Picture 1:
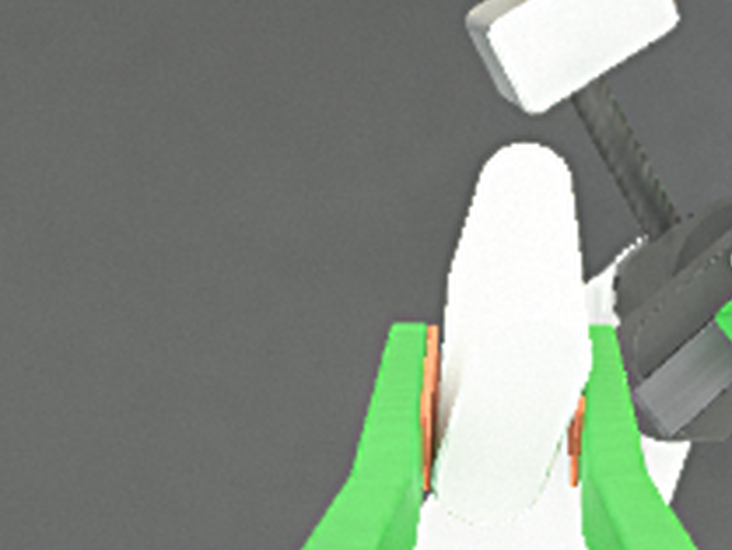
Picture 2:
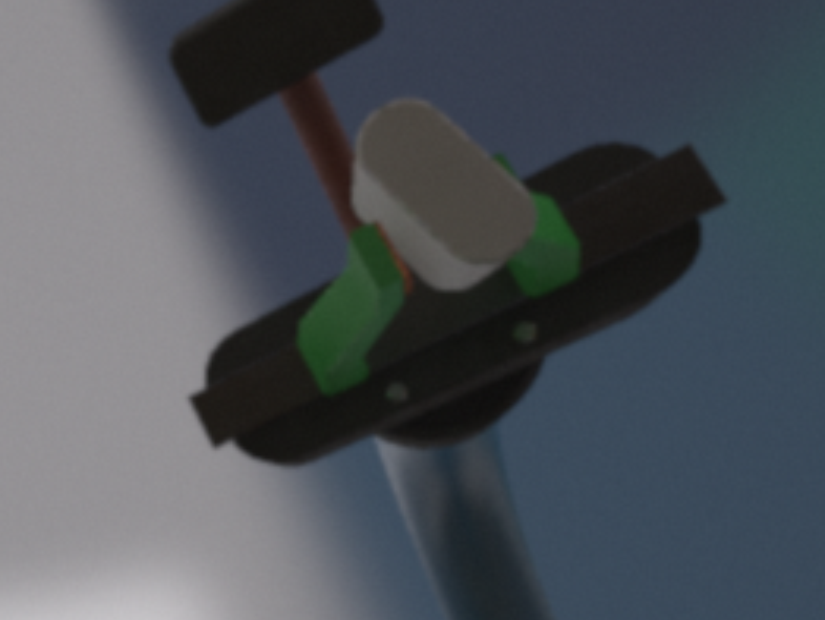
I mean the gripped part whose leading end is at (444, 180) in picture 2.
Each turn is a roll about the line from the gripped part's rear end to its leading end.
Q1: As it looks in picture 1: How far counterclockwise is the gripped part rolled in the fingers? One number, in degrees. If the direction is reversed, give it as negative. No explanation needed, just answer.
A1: -15.7

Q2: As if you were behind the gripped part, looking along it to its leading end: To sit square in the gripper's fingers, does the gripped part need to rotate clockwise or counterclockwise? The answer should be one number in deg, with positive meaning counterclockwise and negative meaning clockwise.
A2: +15.7

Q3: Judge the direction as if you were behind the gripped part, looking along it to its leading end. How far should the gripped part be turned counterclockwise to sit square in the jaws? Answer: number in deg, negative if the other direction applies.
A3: +15.7

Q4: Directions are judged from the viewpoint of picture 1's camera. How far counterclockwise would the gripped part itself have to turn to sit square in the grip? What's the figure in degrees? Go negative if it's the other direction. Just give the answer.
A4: +15.7
